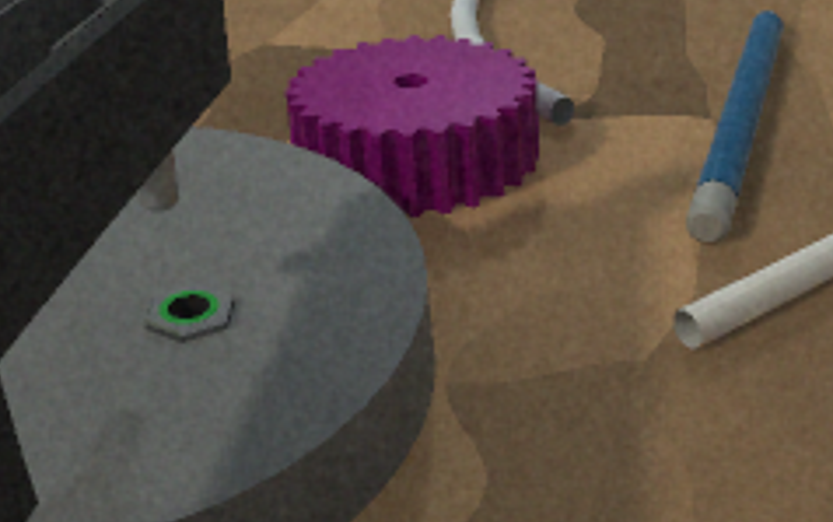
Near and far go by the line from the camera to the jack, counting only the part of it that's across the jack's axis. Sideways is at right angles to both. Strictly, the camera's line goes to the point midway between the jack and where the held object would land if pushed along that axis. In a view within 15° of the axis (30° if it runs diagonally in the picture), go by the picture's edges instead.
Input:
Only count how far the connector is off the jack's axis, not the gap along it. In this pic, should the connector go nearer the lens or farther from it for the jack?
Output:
Nearer
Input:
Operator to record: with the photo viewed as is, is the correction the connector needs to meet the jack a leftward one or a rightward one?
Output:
Rightward
